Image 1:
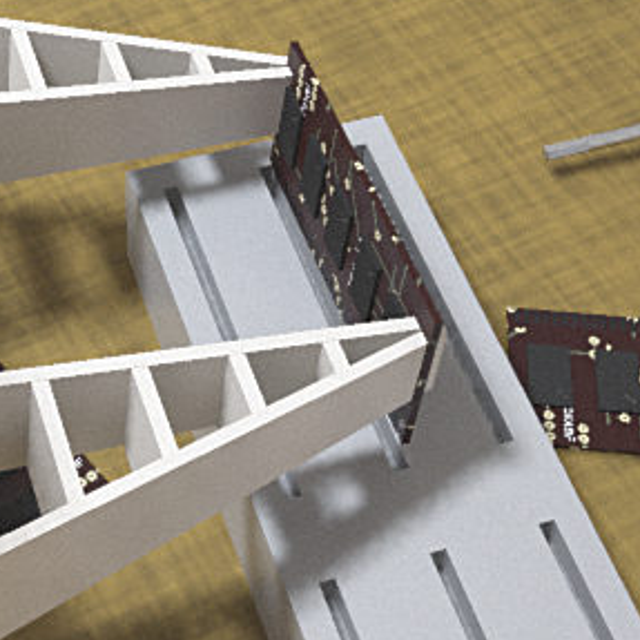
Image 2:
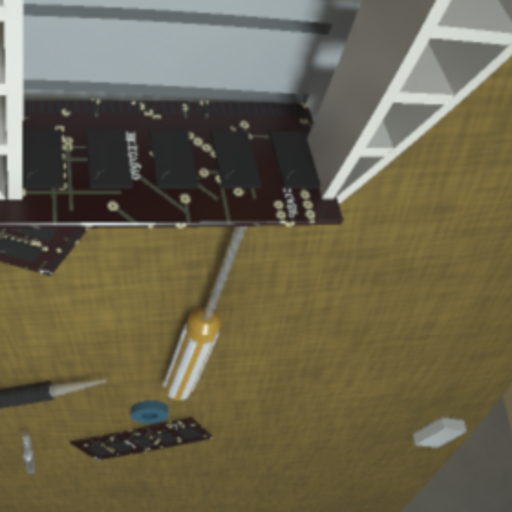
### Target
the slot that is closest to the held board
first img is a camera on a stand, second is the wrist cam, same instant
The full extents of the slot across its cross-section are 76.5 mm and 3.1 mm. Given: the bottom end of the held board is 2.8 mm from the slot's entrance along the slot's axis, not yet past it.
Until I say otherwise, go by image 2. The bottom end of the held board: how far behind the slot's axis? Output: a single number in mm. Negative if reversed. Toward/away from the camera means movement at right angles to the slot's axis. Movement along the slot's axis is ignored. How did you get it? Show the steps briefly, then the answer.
Image 2: leading end at (155, 102), slot at (151, 89)
Image 1: leading end at (334, 293), slot at (328, 307)
Let g be the gap along the axis, d the offset away from image 2's camera, and s the offset to the right in image 2
s ≈ 0.7 mm
In image 2 it looks 2.9 mm out along the axis: 0.66 g + 0.76 d = 2.9
In image 1 it looks 0.7 mm across the axis (right is positive): 0.8 d - 0.61 s = 0.7
Solving: g = 2.8 mm, d = 1.4 mm
Answer: 1.4
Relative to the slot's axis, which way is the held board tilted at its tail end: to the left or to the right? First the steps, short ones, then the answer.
Leading end at (155, 102)
30 mm back along its center line: (172, 210)
If it were straight, that would be at (165, 202)
The difference has a component of 7.0 px to the right
At about 4.9 px/mm, that's 7.0 / 4.9 = 1.4 mm
Its tail end leans asin(1.4 / 30) = 3° that way, so its leading end points to the left
Answer: Right
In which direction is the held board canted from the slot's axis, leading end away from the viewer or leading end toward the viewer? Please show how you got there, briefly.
If it were straight, the held board would be seen about 42° from end-on
It's seen about 48° from end-on
Its tail end leans 48 - 42 = 6° away from the viewer, so its leading end points toward the viewer
Answer: Toward
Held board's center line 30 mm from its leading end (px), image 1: (358, 184)
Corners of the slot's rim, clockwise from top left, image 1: (258, 168), (272, 165), (408, 466), (393, 470)
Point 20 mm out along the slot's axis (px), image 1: (337, 244)
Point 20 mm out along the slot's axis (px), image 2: (157, 151)
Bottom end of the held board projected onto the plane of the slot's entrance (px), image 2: (155, 94)
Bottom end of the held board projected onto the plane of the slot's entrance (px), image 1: (333, 302)
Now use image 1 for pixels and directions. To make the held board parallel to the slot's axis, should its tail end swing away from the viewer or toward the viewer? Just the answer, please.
Toward
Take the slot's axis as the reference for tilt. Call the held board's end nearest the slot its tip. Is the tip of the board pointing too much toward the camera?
Yes
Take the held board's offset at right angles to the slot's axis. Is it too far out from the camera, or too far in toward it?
Too far out from the camera, 1.5 mm.
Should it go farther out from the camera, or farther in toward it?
Farther in toward the camera, 1.5 mm.
